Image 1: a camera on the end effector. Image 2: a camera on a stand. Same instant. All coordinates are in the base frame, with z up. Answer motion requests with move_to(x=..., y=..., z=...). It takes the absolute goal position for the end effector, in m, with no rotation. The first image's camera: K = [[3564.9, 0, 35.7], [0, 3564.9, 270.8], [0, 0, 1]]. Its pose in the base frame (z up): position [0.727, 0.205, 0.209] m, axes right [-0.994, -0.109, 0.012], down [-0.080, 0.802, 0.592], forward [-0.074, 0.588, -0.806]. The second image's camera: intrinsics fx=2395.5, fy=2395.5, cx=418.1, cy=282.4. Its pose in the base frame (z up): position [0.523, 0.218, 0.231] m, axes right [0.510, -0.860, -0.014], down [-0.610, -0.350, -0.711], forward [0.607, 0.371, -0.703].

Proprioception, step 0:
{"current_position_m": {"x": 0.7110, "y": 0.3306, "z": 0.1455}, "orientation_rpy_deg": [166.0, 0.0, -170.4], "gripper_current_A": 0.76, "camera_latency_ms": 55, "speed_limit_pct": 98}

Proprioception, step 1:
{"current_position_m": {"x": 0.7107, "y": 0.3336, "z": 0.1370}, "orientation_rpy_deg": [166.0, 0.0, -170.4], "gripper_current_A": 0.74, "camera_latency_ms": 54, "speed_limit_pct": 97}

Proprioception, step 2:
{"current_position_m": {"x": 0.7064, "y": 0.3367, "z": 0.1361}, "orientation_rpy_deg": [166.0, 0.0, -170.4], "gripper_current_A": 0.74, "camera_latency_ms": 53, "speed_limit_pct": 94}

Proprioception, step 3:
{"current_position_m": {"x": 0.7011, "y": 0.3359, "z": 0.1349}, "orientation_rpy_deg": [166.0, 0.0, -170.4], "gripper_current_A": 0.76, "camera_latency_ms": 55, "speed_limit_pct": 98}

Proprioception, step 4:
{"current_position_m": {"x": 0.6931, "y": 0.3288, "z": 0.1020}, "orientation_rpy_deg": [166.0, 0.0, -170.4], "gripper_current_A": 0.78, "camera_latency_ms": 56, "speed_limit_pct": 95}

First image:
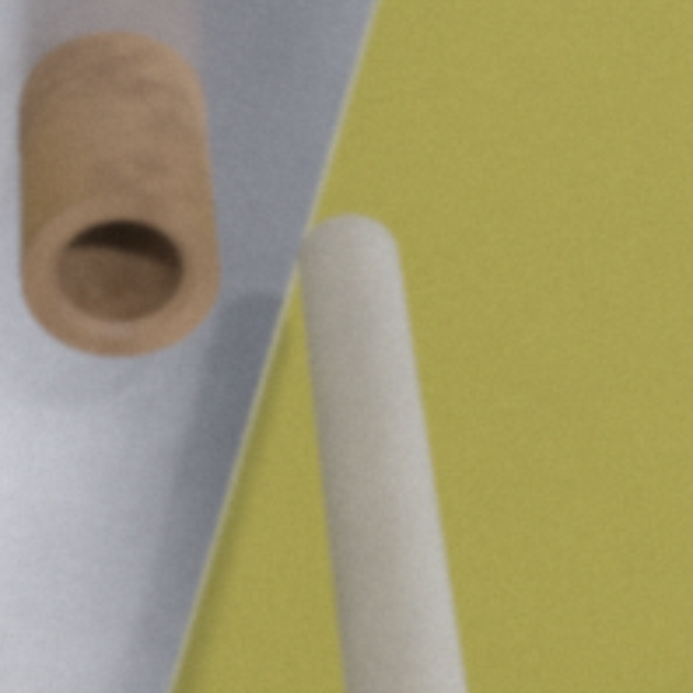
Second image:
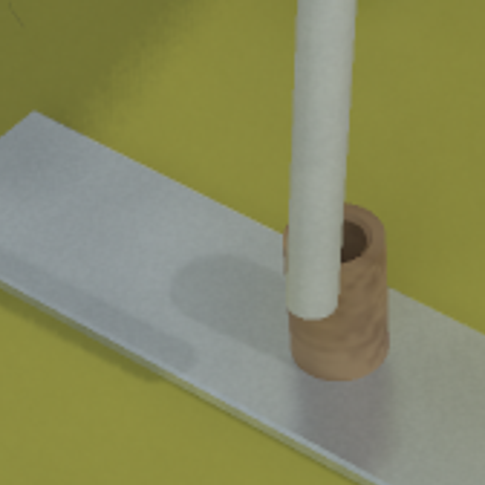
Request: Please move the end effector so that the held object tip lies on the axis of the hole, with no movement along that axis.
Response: move_to(x=0.7069, y=0.3344, z=0.1020)
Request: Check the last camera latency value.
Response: 56 ms
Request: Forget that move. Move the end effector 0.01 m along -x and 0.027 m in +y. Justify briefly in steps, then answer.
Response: Now at {"x": 0.6931, "y": 0.3288, "z": 0.1020}
Move by {"x": -0.0100, "y": 0.0270, "z": 0.0000}
x: 0.6931 - 0.0100 = 0.6831
y: 0.3288 + 0.0270 = 0.3558
z: 0.1020 + 0.0000 = 0.1020
=> move_to(x=0.6831, y=0.3558, z=0.1020)
